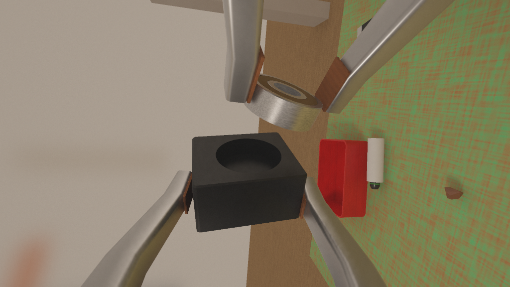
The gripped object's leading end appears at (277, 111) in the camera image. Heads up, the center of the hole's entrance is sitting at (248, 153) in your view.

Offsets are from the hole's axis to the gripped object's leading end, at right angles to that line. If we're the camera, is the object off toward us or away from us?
toward us
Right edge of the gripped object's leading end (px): (311, 124)
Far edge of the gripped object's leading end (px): (276, 99)
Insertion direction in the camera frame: [-0.05, 0.87, 0.48]
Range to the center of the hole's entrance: 13.0 cm
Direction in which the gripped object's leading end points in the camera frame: [-0.35, 0.82, 0.46]
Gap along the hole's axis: 28.1 mm
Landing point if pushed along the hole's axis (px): (272, 160)
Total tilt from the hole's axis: 18°
